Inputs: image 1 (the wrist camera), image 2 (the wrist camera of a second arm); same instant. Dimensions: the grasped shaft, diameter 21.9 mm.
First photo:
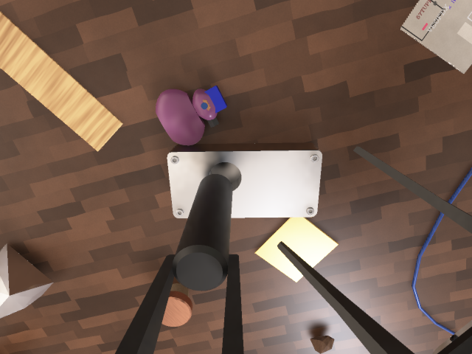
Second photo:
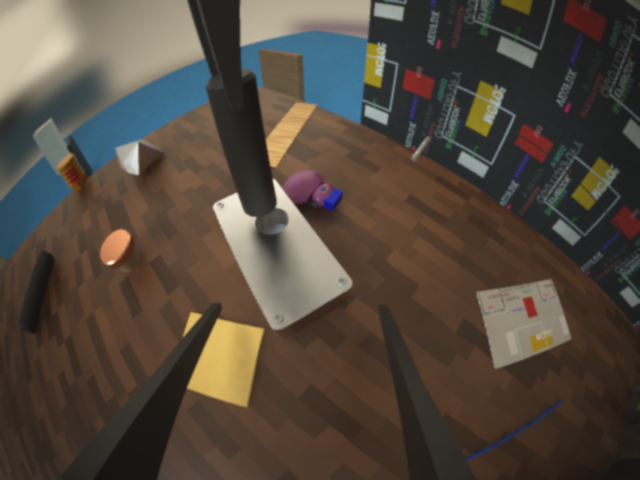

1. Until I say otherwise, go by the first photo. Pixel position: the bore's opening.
(225, 177)
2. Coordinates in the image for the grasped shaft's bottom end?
(215, 188)
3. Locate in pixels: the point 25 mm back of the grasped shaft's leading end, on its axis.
(212, 205)
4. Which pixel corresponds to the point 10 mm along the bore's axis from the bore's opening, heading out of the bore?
(224, 183)
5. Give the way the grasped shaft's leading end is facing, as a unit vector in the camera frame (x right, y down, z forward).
[0.00, -0.36, 0.93]
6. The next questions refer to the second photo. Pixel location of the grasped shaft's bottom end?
(260, 205)
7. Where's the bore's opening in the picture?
(271, 220)
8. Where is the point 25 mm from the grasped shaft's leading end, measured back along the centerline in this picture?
(252, 174)
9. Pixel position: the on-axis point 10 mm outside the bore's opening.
(269, 210)
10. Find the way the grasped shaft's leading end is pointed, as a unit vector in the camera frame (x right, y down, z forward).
[-0.01, 0.57, 0.82]
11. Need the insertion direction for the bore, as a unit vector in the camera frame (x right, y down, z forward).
[-0.01, 0.57, 0.82]
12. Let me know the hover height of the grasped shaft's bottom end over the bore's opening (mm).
10.9
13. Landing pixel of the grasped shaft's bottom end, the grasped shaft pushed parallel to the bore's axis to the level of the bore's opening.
(263, 217)
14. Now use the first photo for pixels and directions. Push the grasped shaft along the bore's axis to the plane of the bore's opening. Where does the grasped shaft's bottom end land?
(217, 182)
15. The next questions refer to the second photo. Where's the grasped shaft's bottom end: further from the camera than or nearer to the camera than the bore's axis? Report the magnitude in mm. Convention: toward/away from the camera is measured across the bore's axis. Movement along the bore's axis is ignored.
4.7 mm further
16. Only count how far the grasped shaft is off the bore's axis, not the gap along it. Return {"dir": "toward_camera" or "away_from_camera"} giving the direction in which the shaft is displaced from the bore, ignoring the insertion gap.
{"dir": "away_from_camera"}
